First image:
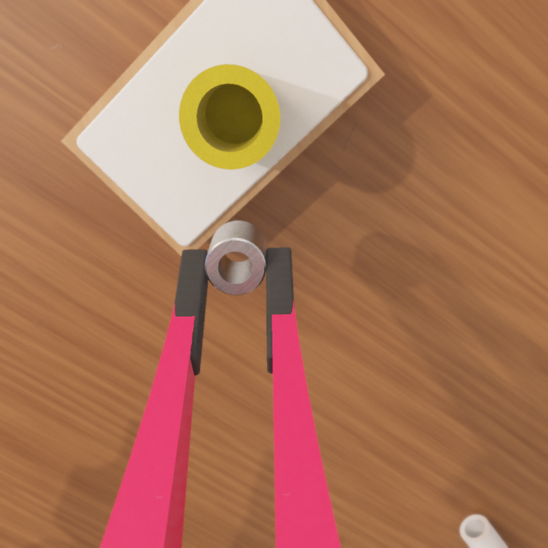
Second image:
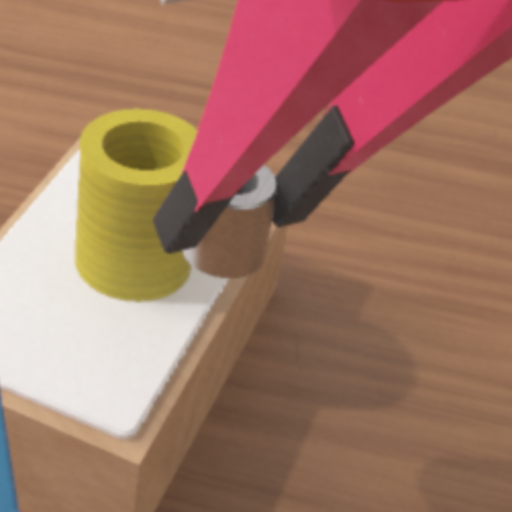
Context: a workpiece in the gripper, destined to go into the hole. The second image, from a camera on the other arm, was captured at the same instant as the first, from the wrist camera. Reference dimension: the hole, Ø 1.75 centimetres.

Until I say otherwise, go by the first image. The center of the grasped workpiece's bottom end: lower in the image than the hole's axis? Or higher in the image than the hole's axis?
Lower
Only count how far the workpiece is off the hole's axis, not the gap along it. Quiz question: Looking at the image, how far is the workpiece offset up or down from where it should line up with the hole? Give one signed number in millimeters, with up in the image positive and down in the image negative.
-35.4 mm
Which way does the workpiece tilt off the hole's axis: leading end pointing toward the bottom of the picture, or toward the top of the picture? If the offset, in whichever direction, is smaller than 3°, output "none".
none
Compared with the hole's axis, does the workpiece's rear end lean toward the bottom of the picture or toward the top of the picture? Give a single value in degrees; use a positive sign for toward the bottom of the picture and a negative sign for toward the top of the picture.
+1
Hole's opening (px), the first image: (229, 118)
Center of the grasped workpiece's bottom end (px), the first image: (238, 247)
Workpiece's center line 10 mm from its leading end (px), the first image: (236, 258)
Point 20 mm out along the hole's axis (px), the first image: (223, 124)
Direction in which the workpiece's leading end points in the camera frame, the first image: [-0.01, -0.35, 0.94]
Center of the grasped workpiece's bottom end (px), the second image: (223, 249)
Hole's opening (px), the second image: (142, 145)
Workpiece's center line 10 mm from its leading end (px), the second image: (229, 209)
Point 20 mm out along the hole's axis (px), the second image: (149, 66)
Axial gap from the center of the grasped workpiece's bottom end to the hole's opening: 0.2 mm
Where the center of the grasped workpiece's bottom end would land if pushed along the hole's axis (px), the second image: (223, 250)
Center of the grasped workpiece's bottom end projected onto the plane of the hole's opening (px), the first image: (238, 247)
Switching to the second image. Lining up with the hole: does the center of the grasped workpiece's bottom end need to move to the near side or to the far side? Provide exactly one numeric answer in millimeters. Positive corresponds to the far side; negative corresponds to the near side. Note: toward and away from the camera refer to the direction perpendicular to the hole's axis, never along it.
+30.4
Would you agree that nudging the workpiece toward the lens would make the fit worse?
Yes
